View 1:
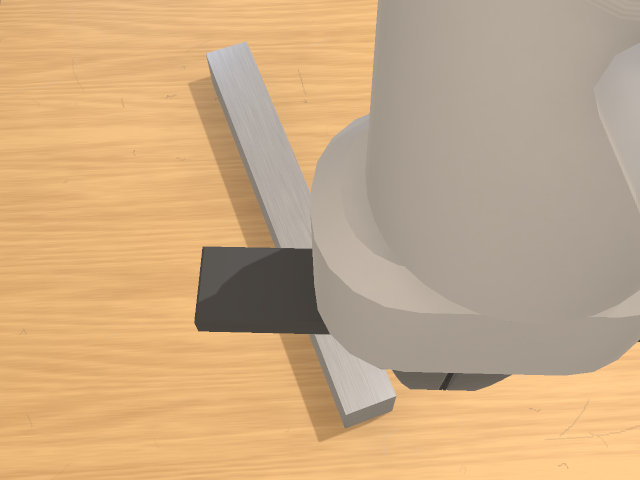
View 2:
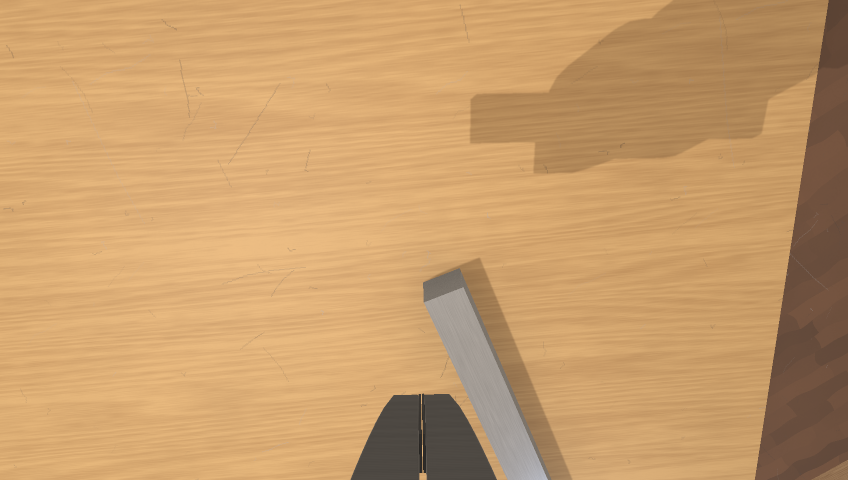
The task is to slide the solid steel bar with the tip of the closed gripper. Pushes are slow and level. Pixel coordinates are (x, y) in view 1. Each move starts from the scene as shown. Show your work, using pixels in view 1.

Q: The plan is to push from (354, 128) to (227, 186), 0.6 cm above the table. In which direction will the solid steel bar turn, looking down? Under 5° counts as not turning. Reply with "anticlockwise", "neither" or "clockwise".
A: Center of mass: (291, 217)
Looking along the push, its line passes 3.3 cm right of the center of mass.
Pushing on the right turns it counterclockwise.
Answer: anticlockwise

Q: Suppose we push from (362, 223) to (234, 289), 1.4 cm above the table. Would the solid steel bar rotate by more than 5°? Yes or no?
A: Center of mass: (291, 217)
Looking along the push, its line passes 2.0 cm left of the center of mass.
Pushing on the left turns it clockwise.
Answer: Yes

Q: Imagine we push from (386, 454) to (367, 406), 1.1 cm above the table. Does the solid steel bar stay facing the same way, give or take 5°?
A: Center of mass: (291, 217)
The line of the push goes through the center of mass.
That leaves almost no lever to turn it.
Answer: Yes
